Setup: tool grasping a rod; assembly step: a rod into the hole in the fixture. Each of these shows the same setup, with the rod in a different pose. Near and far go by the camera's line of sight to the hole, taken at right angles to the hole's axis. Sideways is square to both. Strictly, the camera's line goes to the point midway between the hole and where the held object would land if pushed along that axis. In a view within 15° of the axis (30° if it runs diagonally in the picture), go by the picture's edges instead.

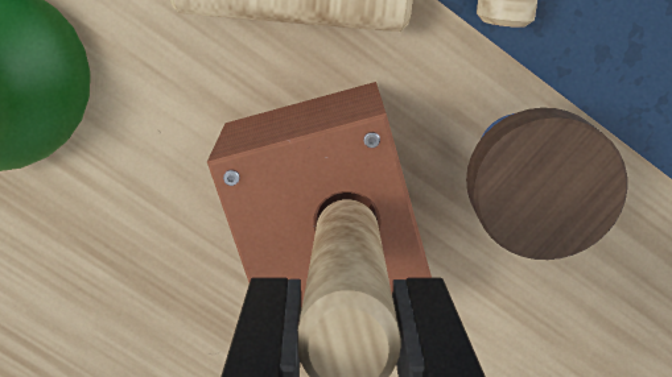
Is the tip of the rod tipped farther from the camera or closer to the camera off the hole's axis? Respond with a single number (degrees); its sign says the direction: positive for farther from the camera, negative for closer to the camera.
14

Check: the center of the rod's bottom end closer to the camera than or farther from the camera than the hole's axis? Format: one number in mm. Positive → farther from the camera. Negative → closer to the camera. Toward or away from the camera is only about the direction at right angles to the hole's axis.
0.0

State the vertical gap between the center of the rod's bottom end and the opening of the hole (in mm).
3.5 mm

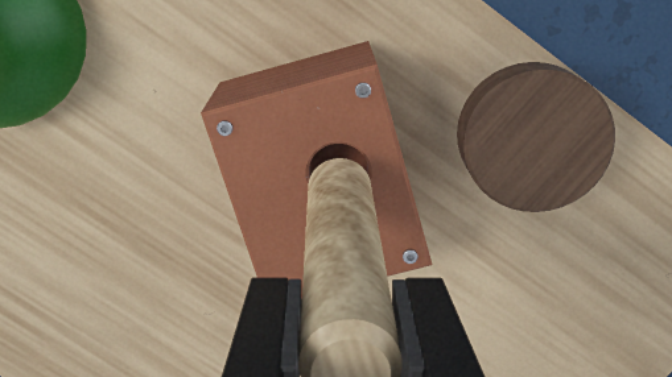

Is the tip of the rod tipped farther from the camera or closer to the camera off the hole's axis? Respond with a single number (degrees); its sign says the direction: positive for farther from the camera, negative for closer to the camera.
0

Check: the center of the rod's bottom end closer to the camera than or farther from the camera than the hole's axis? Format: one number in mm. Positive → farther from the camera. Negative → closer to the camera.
0.0

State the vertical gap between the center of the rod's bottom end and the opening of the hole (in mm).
7.3 mm

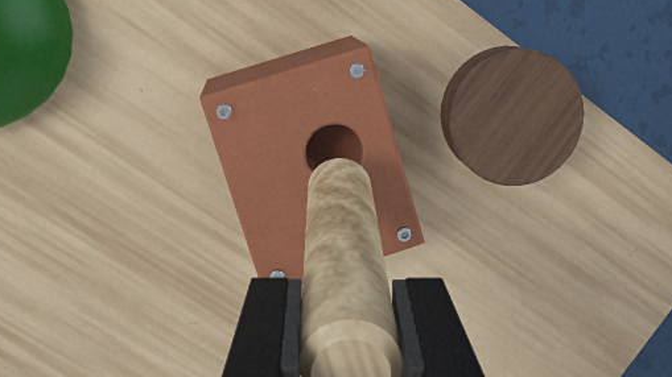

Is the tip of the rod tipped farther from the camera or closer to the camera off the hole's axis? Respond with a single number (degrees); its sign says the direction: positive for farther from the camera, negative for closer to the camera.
-2

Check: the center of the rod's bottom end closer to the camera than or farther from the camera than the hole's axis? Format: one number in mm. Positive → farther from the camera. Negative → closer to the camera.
3.8

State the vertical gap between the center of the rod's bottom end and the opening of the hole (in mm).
13.5 mm

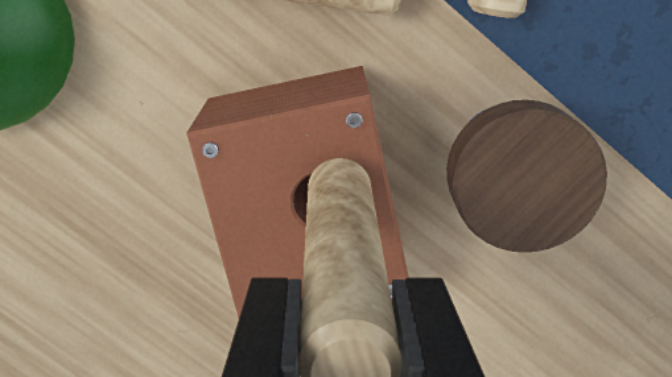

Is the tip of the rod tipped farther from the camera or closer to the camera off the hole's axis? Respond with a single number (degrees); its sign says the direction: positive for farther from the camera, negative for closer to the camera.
0

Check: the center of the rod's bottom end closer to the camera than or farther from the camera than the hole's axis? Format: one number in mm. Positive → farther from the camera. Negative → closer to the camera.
-6.0

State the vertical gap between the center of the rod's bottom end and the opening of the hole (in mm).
2.1 mm

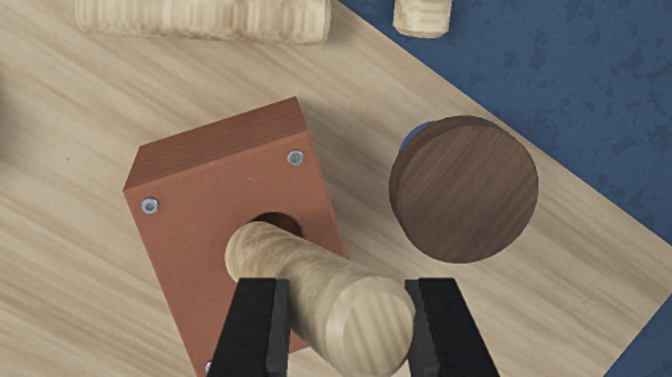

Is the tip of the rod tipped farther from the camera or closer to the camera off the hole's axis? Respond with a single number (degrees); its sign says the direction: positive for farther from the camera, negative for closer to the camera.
18

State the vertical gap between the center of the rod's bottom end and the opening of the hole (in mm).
4.1 mm

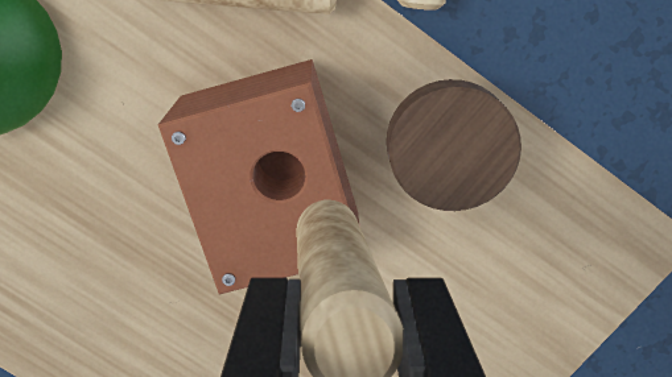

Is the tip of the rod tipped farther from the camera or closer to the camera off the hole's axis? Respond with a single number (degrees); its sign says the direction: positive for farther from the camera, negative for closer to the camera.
14

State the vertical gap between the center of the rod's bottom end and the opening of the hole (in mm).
31.2 mm

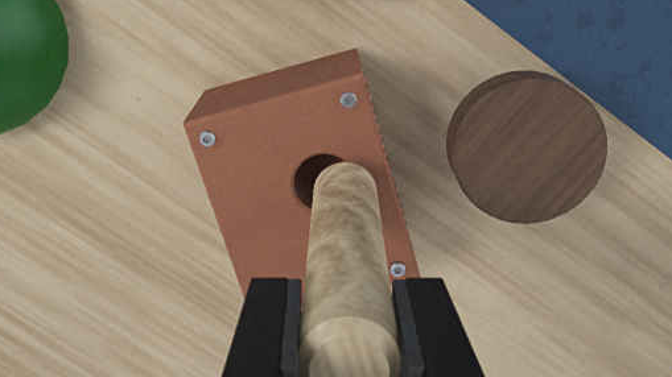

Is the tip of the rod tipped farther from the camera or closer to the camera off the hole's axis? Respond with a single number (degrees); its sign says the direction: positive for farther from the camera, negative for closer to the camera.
1

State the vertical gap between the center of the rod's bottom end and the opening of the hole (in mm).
3.0 mm

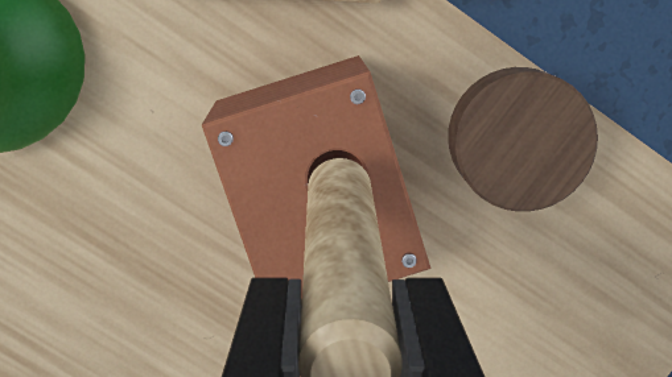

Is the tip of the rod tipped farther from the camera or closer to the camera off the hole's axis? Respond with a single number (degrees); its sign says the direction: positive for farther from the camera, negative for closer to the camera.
-4

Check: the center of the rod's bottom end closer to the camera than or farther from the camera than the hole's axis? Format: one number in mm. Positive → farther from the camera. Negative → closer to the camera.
-2.9

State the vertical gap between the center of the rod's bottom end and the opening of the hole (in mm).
12.1 mm
